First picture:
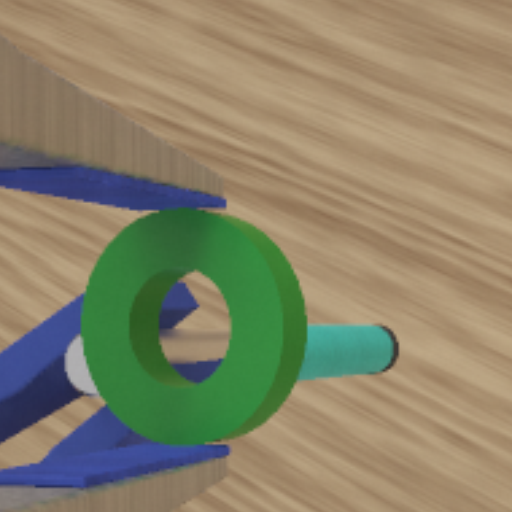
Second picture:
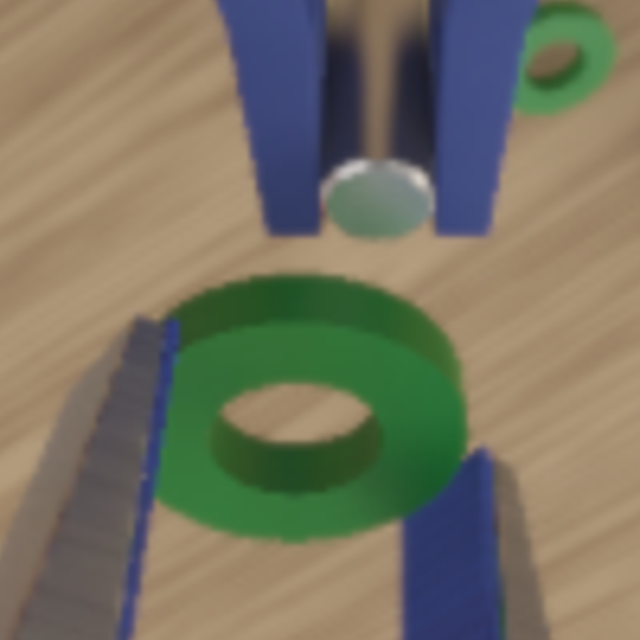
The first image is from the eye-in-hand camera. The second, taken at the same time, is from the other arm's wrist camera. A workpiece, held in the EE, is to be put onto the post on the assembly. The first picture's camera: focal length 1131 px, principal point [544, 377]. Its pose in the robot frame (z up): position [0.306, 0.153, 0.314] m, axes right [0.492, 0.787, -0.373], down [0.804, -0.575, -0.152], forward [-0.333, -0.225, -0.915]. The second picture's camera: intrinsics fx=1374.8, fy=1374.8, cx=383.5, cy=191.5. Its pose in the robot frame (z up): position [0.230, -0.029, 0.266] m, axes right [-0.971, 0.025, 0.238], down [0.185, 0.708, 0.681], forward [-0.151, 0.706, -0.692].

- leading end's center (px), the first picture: [207, 327]
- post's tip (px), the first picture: [91, 363]
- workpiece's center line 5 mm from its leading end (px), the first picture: [185, 327]
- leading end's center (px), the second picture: [296, 388]
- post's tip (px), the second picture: [377, 206]
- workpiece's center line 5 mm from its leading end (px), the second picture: [296, 428]
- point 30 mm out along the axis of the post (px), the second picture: [375, 492]
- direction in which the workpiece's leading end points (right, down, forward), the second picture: [-0.04, -0.66, 0.75]
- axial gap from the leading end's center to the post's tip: 4.1 mm
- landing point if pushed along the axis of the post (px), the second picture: [298, 356]
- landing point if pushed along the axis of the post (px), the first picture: [221, 327]
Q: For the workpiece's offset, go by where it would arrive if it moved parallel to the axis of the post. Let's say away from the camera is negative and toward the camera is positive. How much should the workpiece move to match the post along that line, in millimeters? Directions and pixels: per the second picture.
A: +22.0 mm
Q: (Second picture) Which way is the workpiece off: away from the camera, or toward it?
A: away
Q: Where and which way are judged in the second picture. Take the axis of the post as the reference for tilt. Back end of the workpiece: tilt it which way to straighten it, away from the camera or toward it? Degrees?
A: Away from the camera, 3.4°
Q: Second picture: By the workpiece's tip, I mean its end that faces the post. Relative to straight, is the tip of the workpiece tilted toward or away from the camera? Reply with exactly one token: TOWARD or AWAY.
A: AWAY
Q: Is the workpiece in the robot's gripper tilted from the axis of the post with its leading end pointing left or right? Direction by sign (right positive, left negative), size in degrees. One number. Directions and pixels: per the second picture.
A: -2.2
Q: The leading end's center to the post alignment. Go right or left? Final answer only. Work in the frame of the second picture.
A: right
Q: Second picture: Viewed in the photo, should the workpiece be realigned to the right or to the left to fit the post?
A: Right
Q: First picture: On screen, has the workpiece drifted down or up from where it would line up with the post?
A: Up
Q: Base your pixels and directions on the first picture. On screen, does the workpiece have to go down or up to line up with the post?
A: Down
